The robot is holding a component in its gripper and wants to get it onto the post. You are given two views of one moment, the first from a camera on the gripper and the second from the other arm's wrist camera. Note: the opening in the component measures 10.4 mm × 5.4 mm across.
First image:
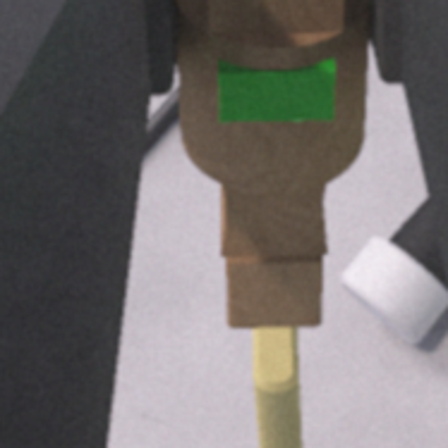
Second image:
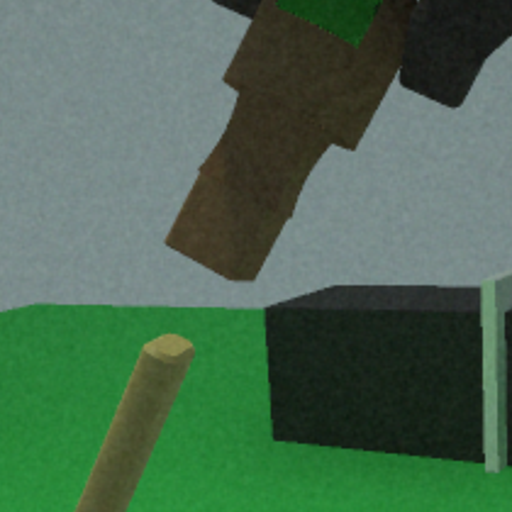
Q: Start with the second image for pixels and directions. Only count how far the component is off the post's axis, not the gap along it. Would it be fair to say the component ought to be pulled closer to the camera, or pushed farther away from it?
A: pulled
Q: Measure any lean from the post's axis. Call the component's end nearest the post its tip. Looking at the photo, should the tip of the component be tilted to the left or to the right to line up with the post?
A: To the right.
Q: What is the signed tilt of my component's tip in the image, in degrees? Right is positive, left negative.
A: -5°
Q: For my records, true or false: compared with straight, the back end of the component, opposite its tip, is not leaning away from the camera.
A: False
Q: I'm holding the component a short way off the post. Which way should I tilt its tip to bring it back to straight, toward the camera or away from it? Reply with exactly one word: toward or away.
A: away
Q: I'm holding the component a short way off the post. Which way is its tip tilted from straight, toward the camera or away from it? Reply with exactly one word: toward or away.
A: toward
